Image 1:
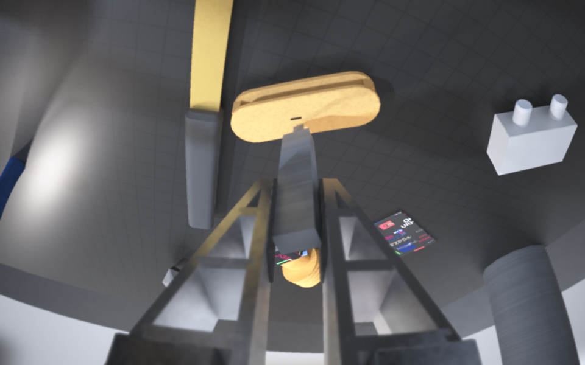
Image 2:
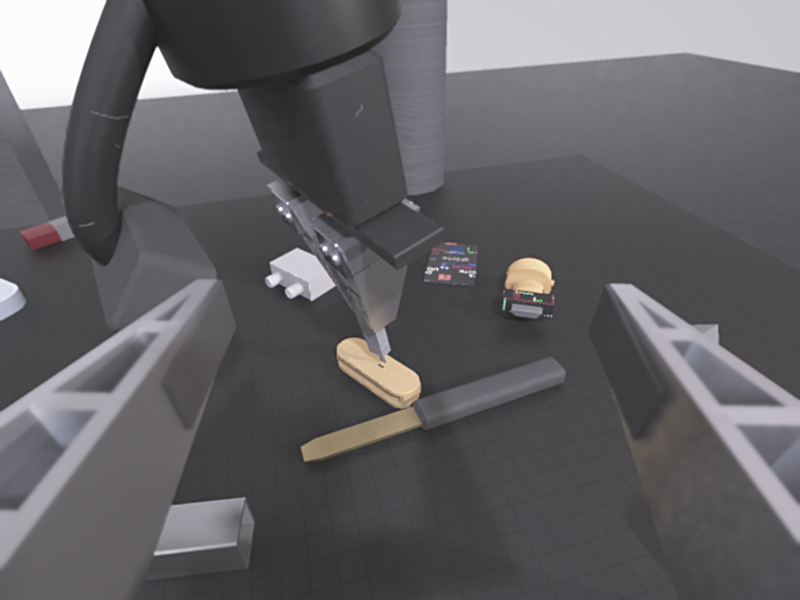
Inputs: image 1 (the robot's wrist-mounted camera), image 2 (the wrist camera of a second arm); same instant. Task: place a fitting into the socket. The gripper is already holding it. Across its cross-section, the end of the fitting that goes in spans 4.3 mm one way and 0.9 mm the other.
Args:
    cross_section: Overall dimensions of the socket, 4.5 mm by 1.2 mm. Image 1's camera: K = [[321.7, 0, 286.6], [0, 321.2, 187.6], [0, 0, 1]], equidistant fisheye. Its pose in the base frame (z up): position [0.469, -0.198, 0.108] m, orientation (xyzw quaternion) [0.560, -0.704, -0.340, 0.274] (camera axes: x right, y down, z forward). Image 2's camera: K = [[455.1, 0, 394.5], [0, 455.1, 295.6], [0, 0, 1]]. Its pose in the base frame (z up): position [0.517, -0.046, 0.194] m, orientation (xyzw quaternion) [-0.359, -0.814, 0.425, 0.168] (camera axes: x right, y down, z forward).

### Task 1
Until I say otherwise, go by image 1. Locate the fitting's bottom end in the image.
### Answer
x=298, y=126
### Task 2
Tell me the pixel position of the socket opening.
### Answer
x=296, y=118
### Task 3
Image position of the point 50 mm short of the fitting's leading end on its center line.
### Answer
x=297, y=218
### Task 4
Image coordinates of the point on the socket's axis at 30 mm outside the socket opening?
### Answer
x=298, y=177
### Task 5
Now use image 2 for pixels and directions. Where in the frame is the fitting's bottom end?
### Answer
x=383, y=361
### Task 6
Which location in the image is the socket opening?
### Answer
x=380, y=366
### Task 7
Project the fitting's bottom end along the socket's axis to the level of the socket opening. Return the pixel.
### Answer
x=383, y=363
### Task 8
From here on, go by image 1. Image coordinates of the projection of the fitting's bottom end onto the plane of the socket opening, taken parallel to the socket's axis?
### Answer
x=298, y=123
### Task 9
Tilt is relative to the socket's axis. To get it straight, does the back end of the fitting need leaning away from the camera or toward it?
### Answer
Away from the camera
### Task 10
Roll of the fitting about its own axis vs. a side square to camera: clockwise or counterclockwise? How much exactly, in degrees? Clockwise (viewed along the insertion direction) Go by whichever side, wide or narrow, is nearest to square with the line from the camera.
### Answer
Unclear from this view: somewhere between 2° clockwise and 26° counterclockwise. A closer look or another angle would help.
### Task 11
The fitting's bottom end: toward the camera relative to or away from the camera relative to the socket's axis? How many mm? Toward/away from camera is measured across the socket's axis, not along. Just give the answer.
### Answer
away, 2.5 mm
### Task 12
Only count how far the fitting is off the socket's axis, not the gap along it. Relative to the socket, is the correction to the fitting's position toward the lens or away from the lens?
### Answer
Toward the lens
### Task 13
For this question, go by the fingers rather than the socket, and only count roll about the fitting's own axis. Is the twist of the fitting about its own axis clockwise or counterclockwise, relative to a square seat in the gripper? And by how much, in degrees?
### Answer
Can't tell exactly from this view: probably between 8° counterclockwise and 35° counterclockwise. A closer look or another angle would help.
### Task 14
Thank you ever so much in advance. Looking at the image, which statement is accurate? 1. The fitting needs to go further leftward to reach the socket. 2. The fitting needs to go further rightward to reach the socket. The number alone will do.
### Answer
1
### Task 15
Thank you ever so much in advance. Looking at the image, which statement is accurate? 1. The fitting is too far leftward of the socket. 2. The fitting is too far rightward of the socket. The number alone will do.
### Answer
2
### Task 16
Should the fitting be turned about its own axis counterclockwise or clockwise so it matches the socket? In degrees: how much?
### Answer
Hard to tell from this view: probably between 26° clockwise and 2° counterclockwise. I'd look again from closer, or from another side.
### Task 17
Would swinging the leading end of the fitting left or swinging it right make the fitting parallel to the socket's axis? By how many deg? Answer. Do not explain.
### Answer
left, 2°
